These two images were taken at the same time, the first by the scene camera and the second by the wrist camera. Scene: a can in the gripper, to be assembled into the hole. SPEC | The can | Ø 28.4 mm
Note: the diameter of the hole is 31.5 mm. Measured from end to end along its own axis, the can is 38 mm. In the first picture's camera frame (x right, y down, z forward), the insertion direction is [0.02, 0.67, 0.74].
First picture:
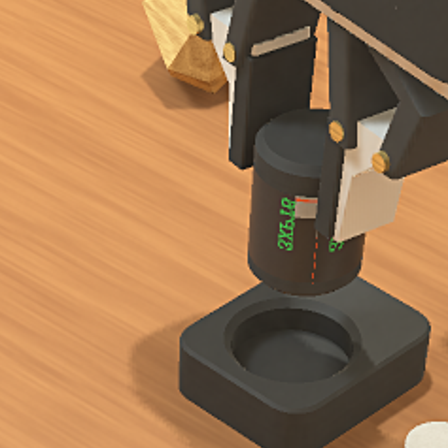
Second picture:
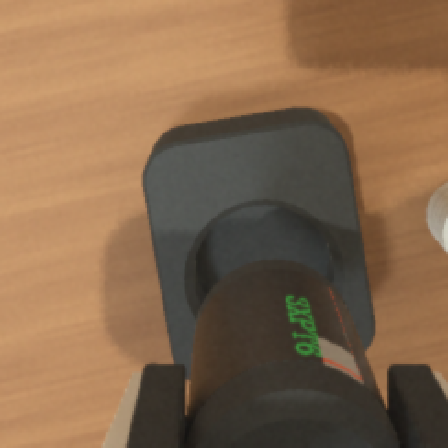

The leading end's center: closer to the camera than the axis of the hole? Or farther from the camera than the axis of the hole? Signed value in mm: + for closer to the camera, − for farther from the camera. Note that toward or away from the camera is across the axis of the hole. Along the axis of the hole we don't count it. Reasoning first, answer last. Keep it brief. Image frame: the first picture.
The first picture: leading end at [303, 266], hole at [292, 339]
The second picture: leading end at [272, 330], hole at [264, 278]
Let g be the gap along the axis, d the offset away from the first picture's camera, and s the offset to the right in the first picture
s ≈ 1.2 mm
In the first picture it looks 18.0 mm out along the axis: 0.79 g + 0.61 d = 18.0
In the second picture it looks 8.6 mm out along the axis: 0.46 g - 0.67 d - 0.59 s = 8.6
Solving: g = 21.9 mm, d = 1.1 mm
Final answer: -1.1

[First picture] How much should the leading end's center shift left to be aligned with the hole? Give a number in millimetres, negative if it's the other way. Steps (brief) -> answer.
Leading end at [303, 266], hole at [292, 339]
Gap along the axis ≈ 21.9 mm
Pushed straight in, it lands at [297, 336]
Its miss has a component of 4.8 px right
Scale that way ≈ 3.91 px/mm
Offset = 4.8 / 3.91 = 1.2 mm
Final answer: 1.2

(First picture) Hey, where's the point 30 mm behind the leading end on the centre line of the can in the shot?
[313, 163]

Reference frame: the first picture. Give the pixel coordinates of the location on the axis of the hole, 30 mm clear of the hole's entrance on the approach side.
[301, 242]

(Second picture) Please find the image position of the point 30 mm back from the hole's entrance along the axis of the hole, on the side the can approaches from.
[276, 368]

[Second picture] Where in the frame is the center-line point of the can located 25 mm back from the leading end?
[287, 436]

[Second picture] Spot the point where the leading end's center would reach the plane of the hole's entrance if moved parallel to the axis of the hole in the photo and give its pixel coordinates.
[264, 271]
